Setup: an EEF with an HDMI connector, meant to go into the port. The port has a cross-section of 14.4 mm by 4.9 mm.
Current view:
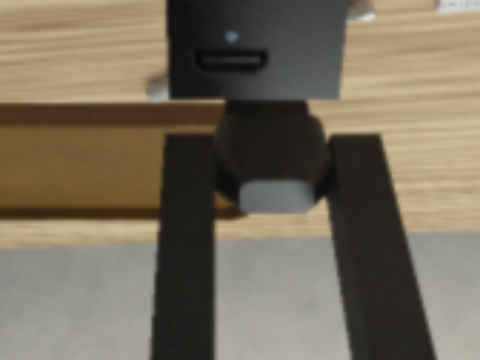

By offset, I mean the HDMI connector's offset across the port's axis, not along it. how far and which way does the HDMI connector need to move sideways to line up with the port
5.2 mm left
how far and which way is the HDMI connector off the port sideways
5.2 mm right
